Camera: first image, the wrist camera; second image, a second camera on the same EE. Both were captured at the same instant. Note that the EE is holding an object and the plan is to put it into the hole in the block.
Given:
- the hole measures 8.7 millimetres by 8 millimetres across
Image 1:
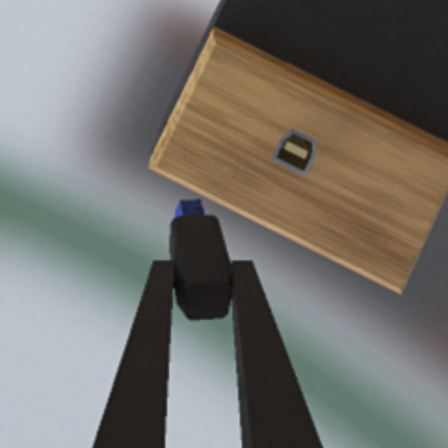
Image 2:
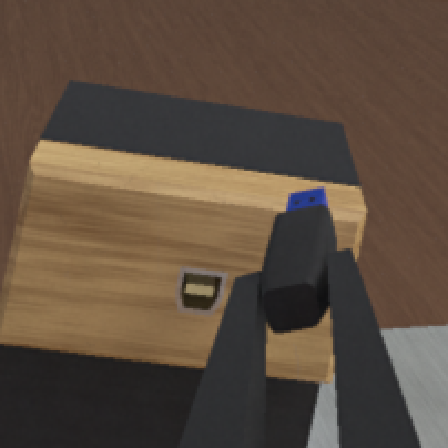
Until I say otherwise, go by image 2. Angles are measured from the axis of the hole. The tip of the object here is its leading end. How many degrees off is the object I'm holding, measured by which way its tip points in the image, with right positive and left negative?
9.6°
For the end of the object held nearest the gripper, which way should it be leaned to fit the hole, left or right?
right
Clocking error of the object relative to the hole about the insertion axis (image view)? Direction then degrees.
CCW 24.0 deg
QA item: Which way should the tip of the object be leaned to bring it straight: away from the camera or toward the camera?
The tip should be leaned 2.1° toward the camera.
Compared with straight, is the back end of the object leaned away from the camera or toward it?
Toward the camera
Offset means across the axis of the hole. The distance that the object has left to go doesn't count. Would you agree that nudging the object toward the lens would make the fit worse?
Yes
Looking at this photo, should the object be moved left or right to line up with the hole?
It should be moved left.
